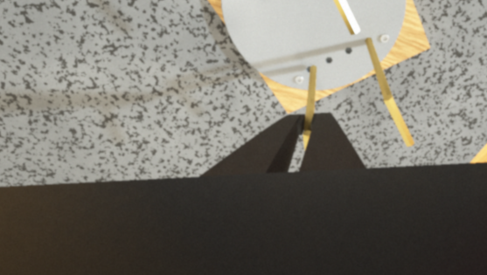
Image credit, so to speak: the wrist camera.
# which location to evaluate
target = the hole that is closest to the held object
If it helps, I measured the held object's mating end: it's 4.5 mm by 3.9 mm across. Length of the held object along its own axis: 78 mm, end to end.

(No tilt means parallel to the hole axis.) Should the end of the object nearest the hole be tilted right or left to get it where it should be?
left
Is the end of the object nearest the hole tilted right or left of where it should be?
right
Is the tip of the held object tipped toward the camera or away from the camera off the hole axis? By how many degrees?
away, 3°
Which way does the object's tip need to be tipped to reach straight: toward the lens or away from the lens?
Toward the lens, by 3°.
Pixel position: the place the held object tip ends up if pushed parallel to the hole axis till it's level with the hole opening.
x=313, y=65
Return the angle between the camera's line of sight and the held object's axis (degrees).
23°
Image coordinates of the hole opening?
x=309, y=69
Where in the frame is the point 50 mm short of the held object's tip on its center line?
x=310, y=107
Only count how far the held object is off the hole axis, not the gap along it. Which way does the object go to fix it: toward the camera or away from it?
Away from the camera, 3.1 mm.
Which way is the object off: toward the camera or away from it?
Toward the camera, 3.1 mm.
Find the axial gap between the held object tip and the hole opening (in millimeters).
3.9 mm
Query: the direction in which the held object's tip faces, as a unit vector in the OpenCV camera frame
[0.00, -0.51, 0.86]
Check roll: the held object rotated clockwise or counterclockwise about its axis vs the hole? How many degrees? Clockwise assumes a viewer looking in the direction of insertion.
Unclear from this view: probably between 46° clockwise and 9° clockwise. I'd look again from closer, or from another side.
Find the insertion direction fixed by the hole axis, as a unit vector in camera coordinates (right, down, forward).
[-0.03, -0.56, 0.83]
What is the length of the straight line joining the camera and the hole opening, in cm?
22.3 cm
